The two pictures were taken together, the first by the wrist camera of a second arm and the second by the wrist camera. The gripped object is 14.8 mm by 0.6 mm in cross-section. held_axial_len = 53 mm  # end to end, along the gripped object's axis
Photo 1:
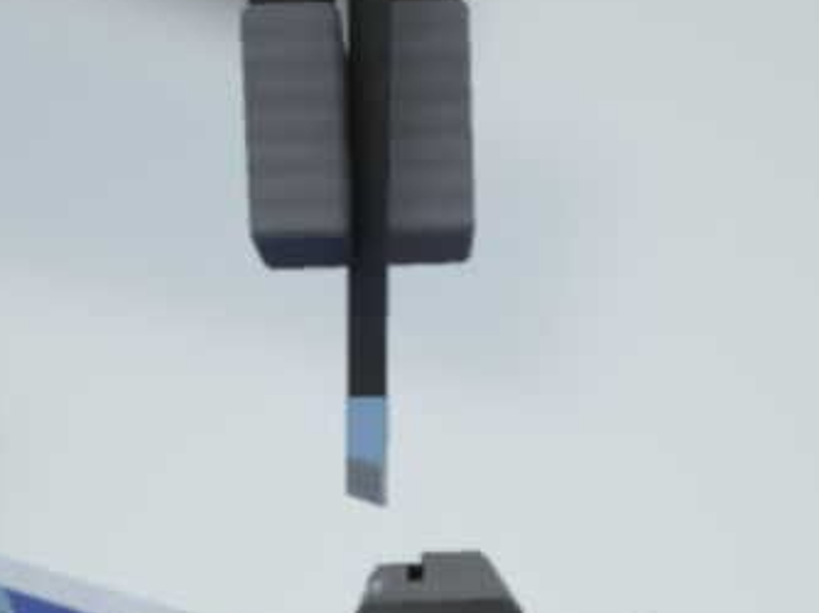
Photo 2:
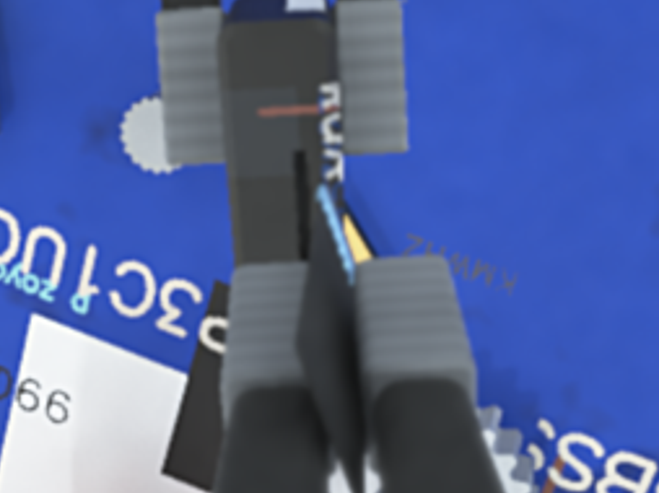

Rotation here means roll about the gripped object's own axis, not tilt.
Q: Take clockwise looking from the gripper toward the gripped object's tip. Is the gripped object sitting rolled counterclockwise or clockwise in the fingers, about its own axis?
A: Counterclockwise

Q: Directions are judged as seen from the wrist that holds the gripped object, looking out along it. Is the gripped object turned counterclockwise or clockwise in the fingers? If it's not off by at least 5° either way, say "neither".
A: Counterclockwise

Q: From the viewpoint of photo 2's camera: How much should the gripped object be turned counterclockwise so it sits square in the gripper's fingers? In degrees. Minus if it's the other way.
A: -17

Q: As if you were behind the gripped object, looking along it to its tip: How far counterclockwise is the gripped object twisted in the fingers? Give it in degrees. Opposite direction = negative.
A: 17
